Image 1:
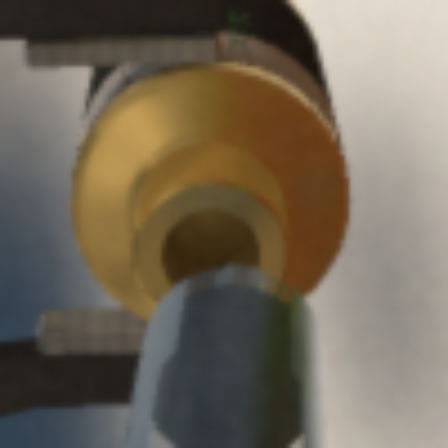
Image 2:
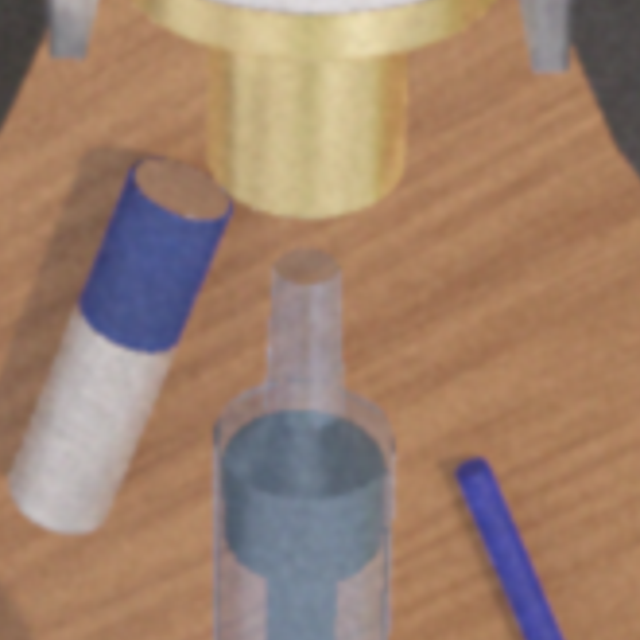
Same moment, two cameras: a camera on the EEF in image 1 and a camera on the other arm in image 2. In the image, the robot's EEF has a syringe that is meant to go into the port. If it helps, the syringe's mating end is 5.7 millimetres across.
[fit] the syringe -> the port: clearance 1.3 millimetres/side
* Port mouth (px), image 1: (210, 256)
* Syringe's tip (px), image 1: (238, 290)
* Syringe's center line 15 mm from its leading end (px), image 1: (233, 354)
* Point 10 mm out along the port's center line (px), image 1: (211, 293)
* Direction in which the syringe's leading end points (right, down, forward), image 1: [0.11, -0.38, 0.92]
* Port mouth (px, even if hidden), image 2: (305, 163)
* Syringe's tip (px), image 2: (306, 266)
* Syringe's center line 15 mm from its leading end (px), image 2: (303, 442)
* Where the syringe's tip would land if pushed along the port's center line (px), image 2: (308, 145)
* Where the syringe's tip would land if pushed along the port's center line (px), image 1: (236, 253)
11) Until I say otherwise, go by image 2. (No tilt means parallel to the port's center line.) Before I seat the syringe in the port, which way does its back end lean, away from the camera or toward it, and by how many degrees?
Toward the camera, by 3 degrees.
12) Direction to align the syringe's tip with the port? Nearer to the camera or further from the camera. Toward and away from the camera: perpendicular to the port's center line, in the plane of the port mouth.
Nearer
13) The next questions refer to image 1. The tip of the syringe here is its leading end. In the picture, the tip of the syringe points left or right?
right
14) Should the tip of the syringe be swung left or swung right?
It should be swung left.
